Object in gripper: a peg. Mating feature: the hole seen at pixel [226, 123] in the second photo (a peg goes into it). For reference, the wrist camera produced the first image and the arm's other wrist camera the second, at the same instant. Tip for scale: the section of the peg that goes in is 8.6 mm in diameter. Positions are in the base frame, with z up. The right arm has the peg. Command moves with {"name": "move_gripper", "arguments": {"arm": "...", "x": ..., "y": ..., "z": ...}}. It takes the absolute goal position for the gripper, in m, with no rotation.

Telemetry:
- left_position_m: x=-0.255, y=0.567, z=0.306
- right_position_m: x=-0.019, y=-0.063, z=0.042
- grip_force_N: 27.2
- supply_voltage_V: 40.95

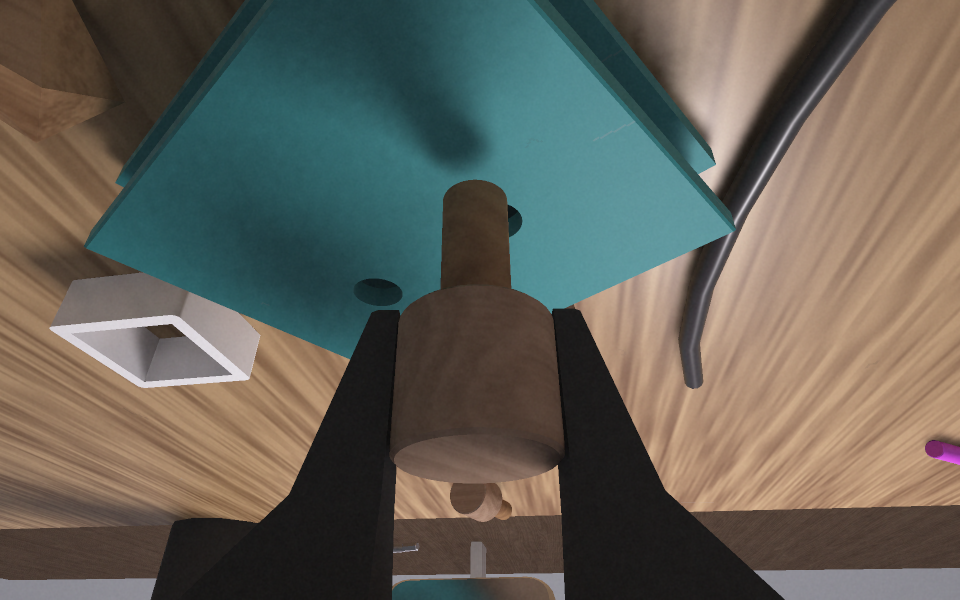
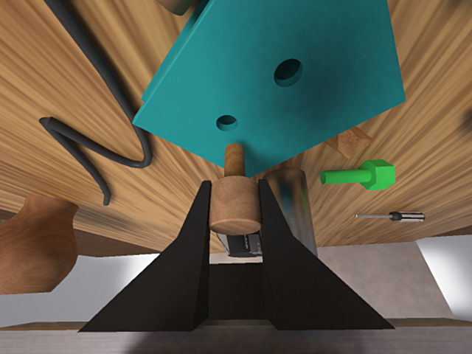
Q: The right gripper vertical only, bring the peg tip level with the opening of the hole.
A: {"name": "move_gripper", "arguments": {"arm": "right", "x": -0.019, "y": -0.063, "z": 0.036}}
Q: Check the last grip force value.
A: 27.2 N
